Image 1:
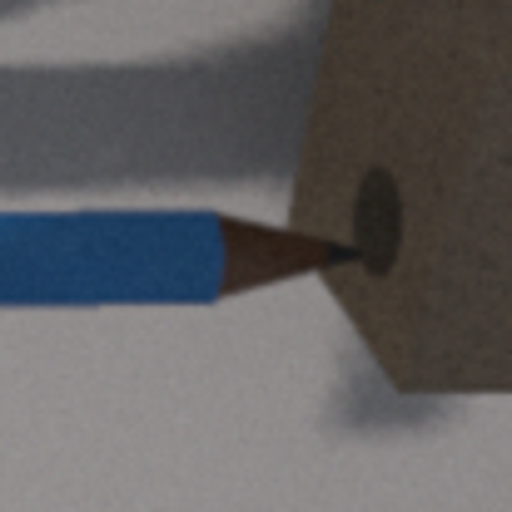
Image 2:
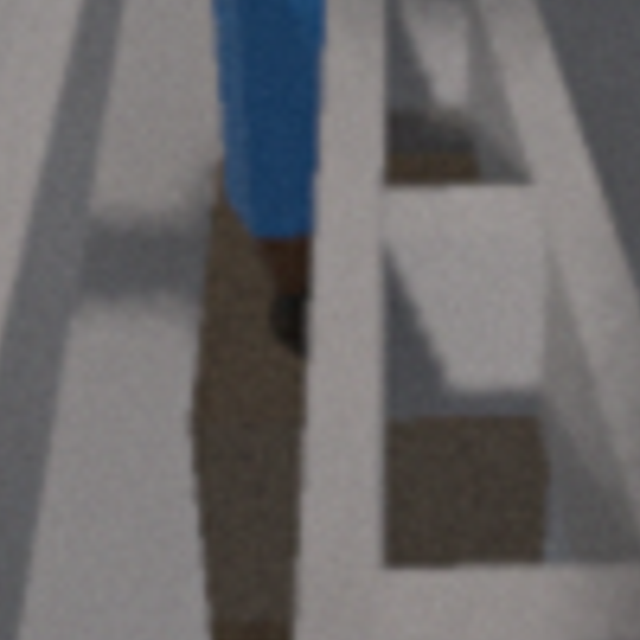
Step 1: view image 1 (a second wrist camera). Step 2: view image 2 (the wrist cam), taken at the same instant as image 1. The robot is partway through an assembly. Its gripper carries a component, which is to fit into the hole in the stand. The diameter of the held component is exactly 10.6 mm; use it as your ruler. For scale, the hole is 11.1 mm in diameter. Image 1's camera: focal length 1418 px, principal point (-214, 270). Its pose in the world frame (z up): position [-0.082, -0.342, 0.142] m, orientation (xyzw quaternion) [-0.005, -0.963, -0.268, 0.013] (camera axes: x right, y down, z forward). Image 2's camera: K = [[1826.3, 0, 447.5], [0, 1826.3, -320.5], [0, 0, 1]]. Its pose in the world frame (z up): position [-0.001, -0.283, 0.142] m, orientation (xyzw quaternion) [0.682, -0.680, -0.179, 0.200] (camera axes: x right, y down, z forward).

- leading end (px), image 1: (359, 253)
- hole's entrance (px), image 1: (376, 222)
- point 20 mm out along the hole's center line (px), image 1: (169, 225)
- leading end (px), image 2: (291, 307)
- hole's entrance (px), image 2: (326, 312)
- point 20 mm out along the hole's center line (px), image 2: (321, 160)
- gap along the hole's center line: 1.2 mm
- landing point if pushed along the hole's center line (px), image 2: (291, 316)
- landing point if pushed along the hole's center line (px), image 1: (371, 253)
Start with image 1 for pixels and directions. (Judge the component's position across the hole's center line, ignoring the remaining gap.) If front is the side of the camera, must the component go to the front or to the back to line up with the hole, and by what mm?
To the front, 1.3 mm.
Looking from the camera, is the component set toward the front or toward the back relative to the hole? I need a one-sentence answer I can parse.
It is set toward the back.
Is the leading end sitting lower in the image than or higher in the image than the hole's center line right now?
lower
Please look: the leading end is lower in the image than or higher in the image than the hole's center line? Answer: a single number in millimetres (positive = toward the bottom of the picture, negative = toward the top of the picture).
3.0
